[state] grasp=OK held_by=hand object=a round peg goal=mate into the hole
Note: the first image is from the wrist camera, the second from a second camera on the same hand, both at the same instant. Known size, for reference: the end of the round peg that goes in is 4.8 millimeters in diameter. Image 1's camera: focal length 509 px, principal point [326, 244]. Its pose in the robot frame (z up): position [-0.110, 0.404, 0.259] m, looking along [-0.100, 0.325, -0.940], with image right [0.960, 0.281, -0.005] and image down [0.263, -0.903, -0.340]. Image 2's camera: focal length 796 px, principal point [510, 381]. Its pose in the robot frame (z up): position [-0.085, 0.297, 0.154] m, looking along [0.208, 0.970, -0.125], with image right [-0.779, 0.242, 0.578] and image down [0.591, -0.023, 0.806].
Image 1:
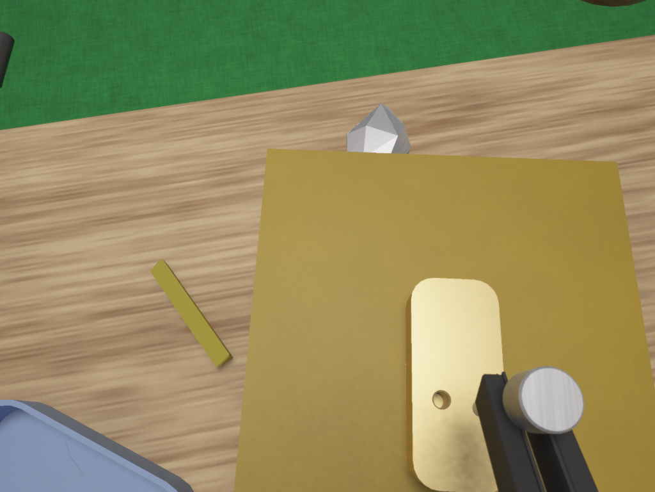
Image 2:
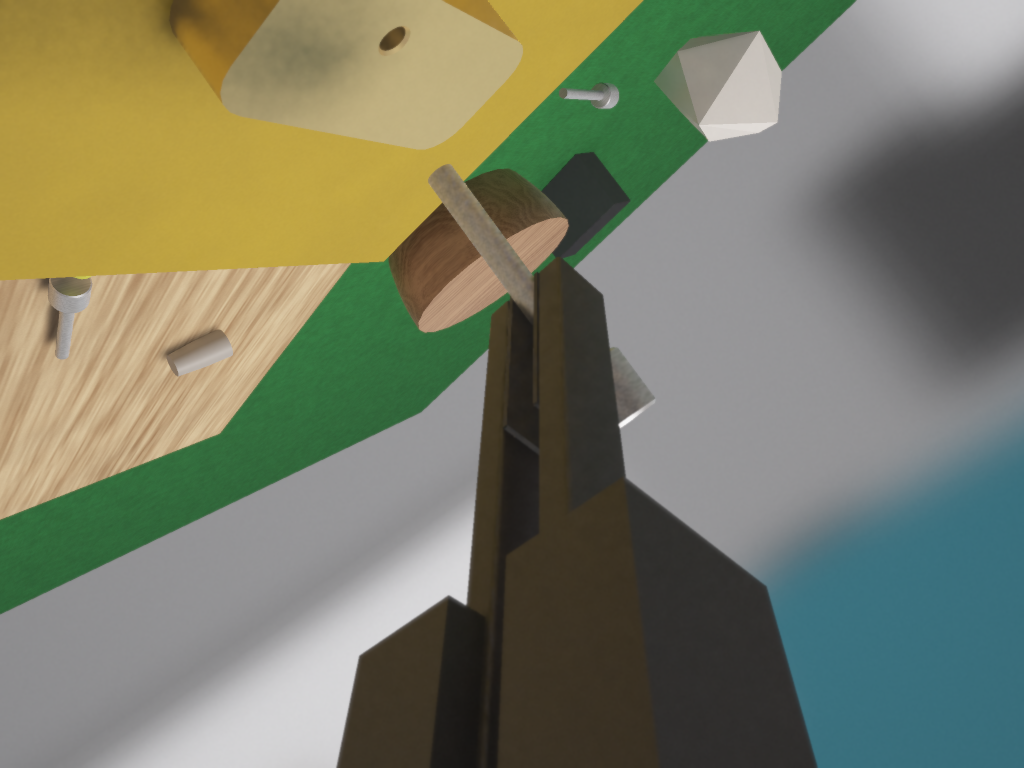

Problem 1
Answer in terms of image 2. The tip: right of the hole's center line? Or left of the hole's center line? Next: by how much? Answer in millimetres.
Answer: left, 7.0 mm
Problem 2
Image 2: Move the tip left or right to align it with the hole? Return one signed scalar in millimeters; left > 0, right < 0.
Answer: -7.0
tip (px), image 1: [480, 408]
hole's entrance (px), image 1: [441, 399]
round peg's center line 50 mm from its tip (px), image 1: [550, 399]
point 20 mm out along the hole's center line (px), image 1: [455, 396]
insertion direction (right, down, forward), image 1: [0.00, 0.34, 0.94]
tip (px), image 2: [439, 174]
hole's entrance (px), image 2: [394, 41]
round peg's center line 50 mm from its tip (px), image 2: [620, 420]
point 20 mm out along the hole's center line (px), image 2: [462, 132]
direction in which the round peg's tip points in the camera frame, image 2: [-0.58, -0.81, 0.12]
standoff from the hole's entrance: 23.8 mm
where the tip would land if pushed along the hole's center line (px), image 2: [359, 64]
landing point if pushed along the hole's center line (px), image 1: [460, 411]
